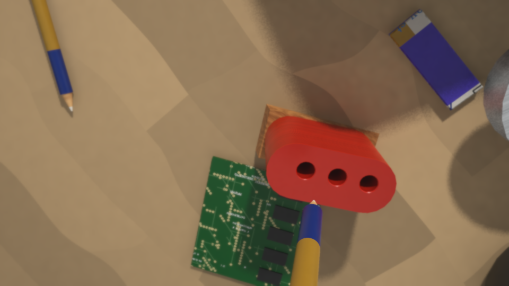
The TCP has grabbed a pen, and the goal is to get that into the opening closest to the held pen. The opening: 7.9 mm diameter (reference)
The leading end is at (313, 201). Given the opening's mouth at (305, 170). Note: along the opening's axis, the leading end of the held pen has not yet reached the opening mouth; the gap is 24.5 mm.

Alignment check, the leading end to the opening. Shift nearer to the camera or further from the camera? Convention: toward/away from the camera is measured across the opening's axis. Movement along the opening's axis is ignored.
nearer

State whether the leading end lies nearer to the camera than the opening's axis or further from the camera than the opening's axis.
further

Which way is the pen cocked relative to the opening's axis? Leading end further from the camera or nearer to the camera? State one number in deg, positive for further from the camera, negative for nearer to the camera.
4

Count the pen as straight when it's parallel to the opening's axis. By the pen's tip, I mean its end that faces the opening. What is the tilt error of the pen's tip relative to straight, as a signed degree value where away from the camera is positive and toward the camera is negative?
+4°

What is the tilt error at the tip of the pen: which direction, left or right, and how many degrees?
Right, 9°

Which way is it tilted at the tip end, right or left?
right

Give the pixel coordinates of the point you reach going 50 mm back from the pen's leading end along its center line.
(304, 275)

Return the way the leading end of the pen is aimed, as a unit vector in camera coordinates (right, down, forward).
[0.17, -0.29, 0.94]

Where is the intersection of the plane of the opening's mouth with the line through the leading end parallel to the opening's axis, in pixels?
(307, 176)

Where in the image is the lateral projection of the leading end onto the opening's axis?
(312, 195)
